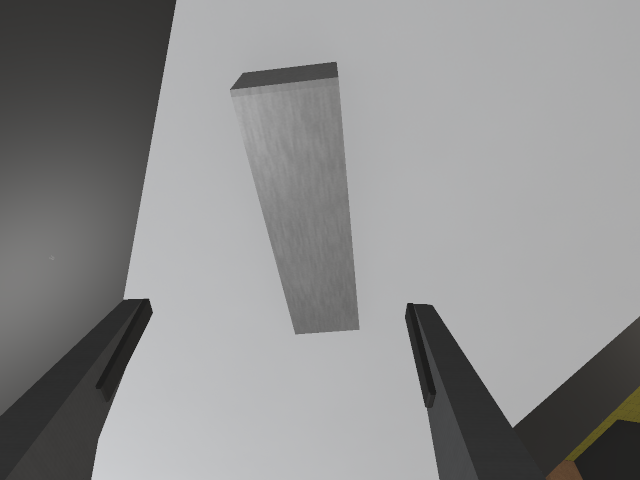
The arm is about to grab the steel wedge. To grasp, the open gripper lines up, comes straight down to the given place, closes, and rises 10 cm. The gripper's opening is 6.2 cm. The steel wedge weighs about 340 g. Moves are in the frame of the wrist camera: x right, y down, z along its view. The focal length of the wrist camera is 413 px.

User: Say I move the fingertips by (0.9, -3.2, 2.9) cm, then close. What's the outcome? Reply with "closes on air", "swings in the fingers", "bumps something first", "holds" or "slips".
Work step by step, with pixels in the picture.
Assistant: Open fingertips: (216, 187) and (414, 190)
Their height above the table: 2.2 cm
Way in: clear.
Between the pads: nothing. They close 0.5 cm short of it.
Answer: closes on air

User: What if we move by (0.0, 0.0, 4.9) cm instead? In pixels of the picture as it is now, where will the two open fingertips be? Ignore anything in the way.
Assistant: (206, 283) and (377, 286)
